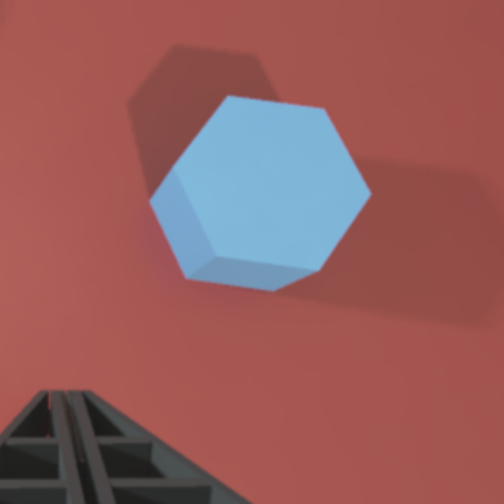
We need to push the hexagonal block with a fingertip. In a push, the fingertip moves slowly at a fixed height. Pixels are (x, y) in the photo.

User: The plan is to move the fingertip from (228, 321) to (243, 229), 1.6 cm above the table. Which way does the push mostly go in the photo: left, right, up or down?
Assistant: up

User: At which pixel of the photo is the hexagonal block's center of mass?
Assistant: (251, 197)

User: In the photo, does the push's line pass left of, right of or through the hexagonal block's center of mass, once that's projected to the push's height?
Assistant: Through it

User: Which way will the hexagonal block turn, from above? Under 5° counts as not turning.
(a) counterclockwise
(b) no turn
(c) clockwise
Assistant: b
